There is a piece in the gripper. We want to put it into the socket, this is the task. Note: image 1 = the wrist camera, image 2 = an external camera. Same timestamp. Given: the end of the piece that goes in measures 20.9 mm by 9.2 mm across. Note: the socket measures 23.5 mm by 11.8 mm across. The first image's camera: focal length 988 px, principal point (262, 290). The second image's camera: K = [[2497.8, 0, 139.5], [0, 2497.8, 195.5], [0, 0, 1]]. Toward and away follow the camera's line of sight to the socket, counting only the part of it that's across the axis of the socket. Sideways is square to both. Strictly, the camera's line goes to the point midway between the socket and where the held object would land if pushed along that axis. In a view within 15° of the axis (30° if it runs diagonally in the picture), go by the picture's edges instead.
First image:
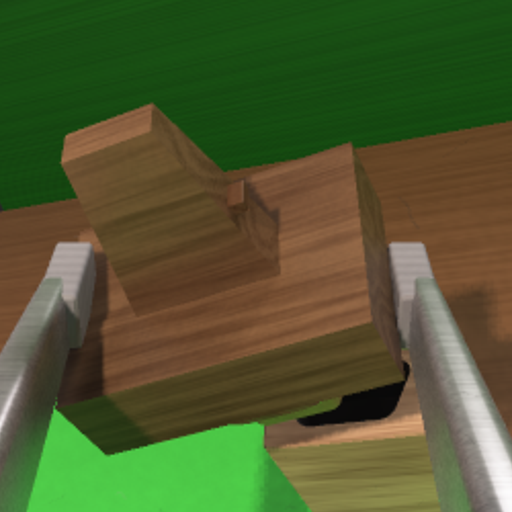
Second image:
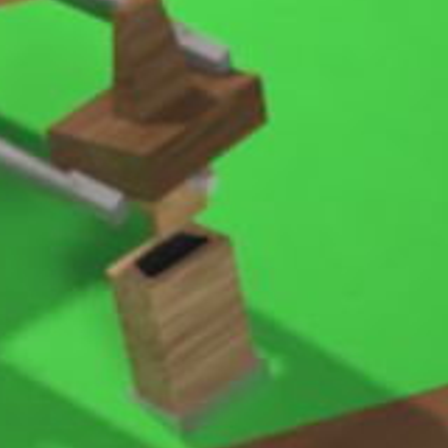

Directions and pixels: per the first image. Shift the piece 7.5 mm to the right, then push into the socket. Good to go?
Not yet. Swing the piece's back end 2 degrees to the right, pivoting on its tip. Twist it 8 degrees clockwise, as seen from its back end. Then make that move, and slide it straight in.
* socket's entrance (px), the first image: (346, 394)
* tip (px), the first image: (299, 397)
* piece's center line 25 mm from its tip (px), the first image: (241, 317)
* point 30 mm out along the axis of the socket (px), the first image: (290, 297)
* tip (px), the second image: (174, 220)
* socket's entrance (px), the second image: (169, 252)
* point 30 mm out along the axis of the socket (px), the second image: (149, 160)
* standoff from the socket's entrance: 5.9 mm
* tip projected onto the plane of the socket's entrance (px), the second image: (178, 238)
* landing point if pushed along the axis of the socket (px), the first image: (309, 413)
